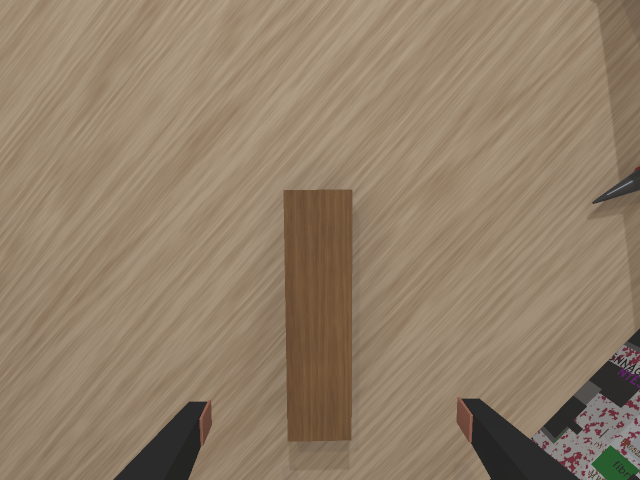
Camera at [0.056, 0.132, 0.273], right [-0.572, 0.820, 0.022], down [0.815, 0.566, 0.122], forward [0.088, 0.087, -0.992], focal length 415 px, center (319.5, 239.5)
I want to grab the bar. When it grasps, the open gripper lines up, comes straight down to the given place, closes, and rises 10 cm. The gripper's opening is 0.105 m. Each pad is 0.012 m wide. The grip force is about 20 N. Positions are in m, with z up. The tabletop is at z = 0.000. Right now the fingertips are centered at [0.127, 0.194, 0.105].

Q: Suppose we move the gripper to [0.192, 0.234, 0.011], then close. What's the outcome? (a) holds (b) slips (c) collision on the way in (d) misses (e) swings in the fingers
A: d
